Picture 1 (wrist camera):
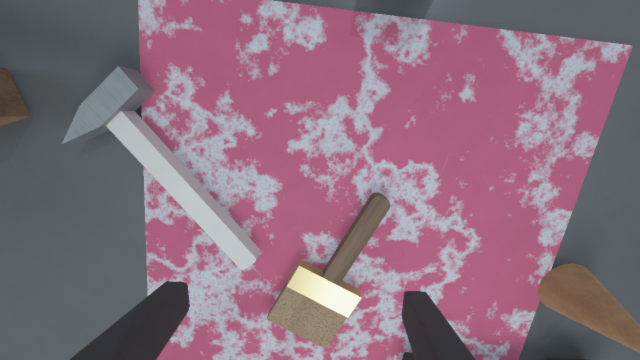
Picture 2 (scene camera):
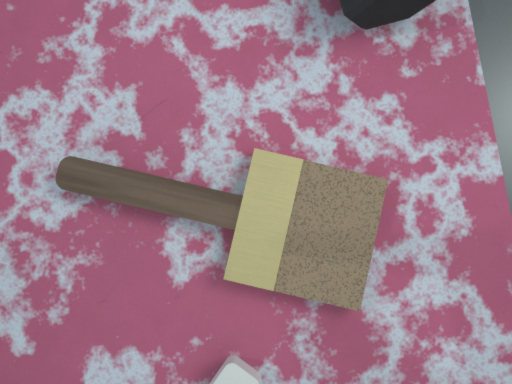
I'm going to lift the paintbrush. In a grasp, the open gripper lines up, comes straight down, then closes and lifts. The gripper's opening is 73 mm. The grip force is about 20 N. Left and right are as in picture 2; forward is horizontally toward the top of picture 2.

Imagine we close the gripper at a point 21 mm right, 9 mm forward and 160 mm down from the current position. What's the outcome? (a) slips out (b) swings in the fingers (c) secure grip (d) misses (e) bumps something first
e
